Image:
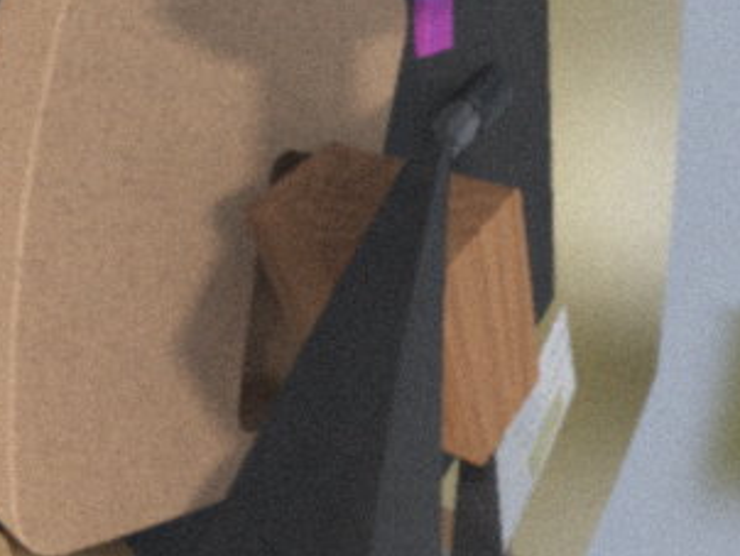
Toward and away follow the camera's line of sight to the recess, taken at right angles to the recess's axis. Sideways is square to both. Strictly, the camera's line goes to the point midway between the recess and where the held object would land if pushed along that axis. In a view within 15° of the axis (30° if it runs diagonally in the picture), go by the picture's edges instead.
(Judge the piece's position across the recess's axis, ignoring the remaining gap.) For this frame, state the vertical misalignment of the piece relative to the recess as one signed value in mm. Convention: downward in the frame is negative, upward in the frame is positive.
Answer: +5.2 mm

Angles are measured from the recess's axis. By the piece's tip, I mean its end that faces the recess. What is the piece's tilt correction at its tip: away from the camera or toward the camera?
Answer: The tip needs 4° toward the camera.

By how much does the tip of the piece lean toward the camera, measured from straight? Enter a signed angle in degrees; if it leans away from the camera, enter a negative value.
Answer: -4°

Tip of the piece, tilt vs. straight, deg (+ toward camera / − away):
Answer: -4°

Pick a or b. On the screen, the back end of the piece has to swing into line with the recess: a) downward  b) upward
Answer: b

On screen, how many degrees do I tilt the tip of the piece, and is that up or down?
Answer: 5°, down

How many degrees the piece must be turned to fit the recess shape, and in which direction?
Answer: 39° clockwise

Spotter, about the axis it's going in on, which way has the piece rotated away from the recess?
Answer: Counterclockwise
